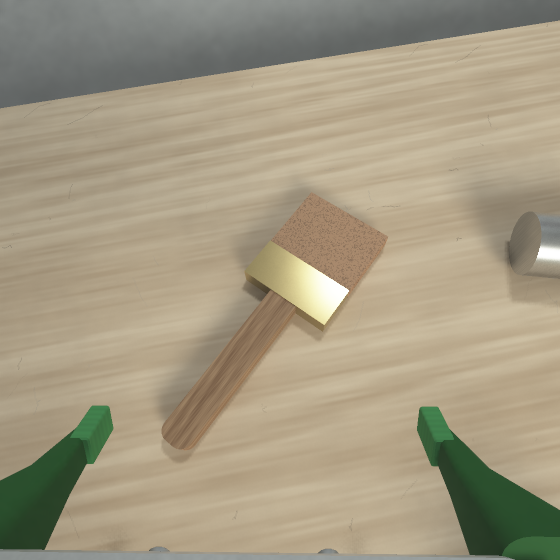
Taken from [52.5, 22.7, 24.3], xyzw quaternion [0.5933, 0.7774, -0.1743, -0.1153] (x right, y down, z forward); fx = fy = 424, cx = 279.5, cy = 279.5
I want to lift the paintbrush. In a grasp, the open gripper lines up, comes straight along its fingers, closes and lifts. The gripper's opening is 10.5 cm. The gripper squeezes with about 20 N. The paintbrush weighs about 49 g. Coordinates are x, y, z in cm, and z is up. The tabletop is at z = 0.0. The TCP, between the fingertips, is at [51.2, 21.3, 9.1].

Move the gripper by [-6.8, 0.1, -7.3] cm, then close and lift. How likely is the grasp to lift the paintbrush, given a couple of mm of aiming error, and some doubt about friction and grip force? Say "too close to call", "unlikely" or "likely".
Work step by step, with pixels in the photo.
Open fingertips: [214, 310] and [401, 309]
Their height above the table: 1.7 cm
Way in: clear.
Between the pads: nothing. They close 0.3 cm short of it.
Answer: unlikely

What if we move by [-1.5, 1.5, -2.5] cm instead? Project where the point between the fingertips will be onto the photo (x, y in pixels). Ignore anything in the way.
[312, 396]

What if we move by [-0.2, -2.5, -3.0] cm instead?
[212, 404]

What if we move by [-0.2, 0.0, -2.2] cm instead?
[268, 418]

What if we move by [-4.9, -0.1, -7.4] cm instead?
[295, 343]
